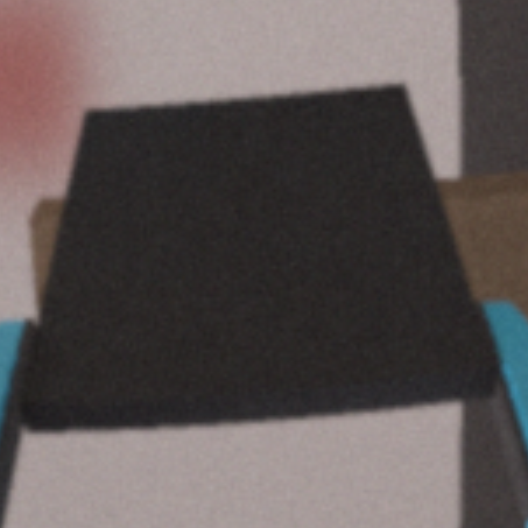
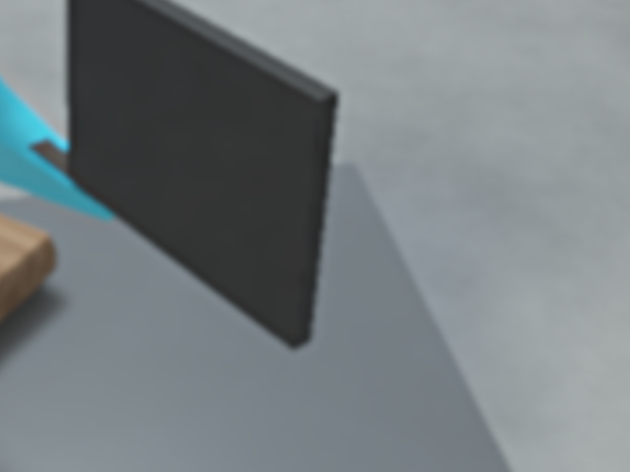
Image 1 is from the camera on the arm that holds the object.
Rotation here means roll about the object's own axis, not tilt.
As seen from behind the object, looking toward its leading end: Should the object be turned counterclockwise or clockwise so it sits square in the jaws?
clockwise

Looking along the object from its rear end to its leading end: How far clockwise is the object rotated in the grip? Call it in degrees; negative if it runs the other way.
-3.1
